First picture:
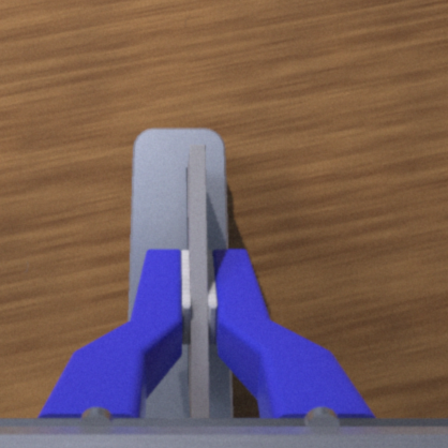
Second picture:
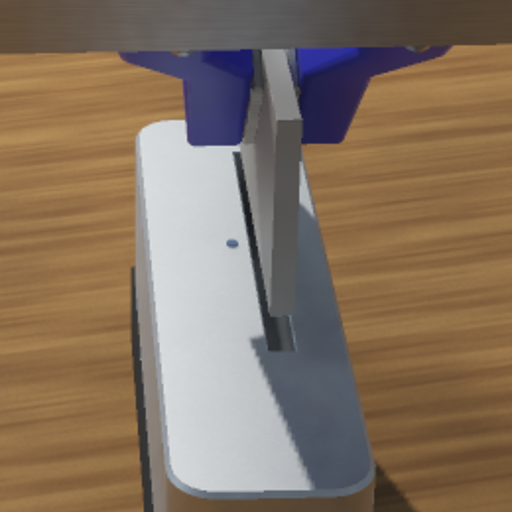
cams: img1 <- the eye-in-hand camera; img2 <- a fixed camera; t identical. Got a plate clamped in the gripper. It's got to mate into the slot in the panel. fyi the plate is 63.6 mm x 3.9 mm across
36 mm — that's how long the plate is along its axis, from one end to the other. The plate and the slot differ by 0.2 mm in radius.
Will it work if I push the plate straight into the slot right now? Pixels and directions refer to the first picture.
Yes. It's lined up and straight, so guide it straight in.
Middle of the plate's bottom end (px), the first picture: (194, 271)
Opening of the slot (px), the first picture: (194, 270)
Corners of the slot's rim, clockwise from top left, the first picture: (187, 167), (200, 167), (202, 386), (188, 386)
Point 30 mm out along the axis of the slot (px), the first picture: (198, 277)
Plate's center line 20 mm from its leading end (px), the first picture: (196, 276)
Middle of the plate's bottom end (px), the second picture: (262, 211)
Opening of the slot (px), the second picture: (262, 243)
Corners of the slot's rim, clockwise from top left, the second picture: (234, 152), (257, 152), (295, 349), (268, 350)
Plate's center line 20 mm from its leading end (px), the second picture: (265, 110)
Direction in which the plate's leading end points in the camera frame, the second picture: [0.02, 0.90, 0.44]
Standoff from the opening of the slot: 0.0064 m
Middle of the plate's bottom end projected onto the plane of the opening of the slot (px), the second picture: (261, 243)
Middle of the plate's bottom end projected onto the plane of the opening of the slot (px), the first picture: (194, 270)
